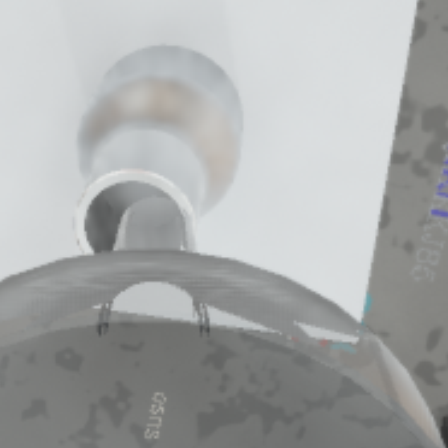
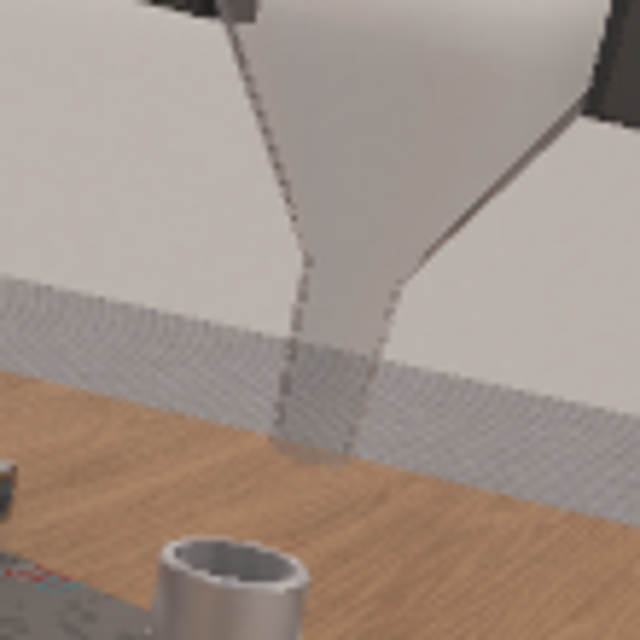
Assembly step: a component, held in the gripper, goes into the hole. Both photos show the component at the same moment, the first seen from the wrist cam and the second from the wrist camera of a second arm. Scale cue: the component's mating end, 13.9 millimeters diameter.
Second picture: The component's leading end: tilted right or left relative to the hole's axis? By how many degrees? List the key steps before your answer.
Leading end at (309,452)
50 mm back along its center line: (395,99)
If it were straight, that would be at (363,92)
The difference has a component of 32.6 px right
At about 7.53 px/mm, that's 32.6 / 7.53 = 4.3 mm
Its tail end leans asin(4.3 / 50) = 5° that way, so its leading end points left
So: 5° left
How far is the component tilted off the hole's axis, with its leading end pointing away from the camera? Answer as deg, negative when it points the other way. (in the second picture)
3
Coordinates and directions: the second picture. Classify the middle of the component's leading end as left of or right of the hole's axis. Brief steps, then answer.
Leading end at (309,452), hole at (235,560)
Gap along the axis ≈ 15.6 mm
Pushed straight in, it lands at (292,561)
Its miss has a component of 57.3 px right
Scale that way ≈ 7.29 px/mm
Offset = 57.3 / 7.29 = 7.9 mm
So: Right
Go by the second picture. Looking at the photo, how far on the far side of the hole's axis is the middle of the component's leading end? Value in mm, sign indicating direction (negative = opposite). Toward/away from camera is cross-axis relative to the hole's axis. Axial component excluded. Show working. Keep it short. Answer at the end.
The second picture: leading end at (309,452), hole at (235,560)
The first picture: leading end at (156,230), hole at (134,227)
Let g be the gap along the axis, d the offset away from the second picture's camera, and s the offset to the right in the second picture
s ≈ 7.9 mm
In the second picture it looks 16.1 mm out along the axis: 0.96 g + 0.29 d = 16.1
In the first picture it looks -0.5 mm out along the axis: 0.45 g - 0.69 d - 0.57 s = -0.5
Solving: g = 15.5 mm, d = 4.3 mm
So: 4.3
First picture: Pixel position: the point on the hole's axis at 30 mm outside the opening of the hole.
(106,322)
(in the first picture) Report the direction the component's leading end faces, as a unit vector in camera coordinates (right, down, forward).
[-0.01, -0.30, 0.96]
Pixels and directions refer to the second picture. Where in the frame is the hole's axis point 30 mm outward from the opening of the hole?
(266,347)
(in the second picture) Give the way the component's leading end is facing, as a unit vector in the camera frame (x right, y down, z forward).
[-0.21, 0.96, 0.17]
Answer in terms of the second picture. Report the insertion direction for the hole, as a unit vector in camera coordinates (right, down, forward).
[-0.13, 0.98, 0.12]
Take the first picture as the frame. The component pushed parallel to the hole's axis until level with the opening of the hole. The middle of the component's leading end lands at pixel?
(166,189)
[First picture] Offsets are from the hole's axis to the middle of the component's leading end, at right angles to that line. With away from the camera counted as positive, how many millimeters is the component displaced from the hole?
-8.3 mm
